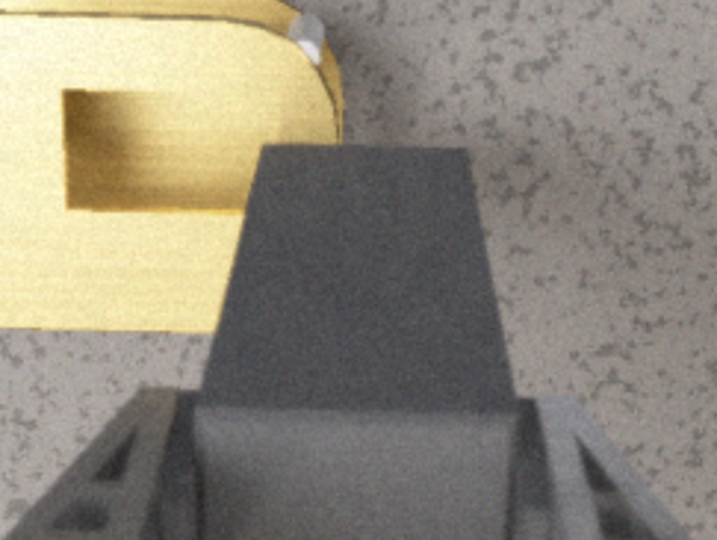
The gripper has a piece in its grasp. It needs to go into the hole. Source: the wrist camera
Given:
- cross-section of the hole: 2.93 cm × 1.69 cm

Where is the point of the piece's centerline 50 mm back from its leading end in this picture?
[360, 314]
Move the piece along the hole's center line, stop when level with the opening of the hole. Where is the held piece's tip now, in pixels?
[363, 194]
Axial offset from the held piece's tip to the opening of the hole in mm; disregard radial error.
Can't tell exactly from nearly end-on: probably 0 to 8 mm. A look from the side would settle it.
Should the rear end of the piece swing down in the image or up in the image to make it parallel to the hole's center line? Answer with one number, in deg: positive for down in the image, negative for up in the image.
0
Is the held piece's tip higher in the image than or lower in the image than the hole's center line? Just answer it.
Lower
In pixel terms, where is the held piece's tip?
[363, 198]
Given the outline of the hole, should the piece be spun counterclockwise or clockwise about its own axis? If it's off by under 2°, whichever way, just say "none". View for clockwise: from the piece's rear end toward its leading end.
none
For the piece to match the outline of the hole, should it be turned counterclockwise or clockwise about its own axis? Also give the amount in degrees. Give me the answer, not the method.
0°
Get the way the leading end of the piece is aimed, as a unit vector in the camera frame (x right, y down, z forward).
[-0.02, -0.37, 0.93]
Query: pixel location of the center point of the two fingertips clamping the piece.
[357, 453]
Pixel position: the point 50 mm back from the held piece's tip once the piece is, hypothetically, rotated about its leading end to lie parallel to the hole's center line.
[361, 315]
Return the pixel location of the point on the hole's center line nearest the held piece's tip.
[169, 156]
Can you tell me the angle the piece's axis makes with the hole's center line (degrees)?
0°
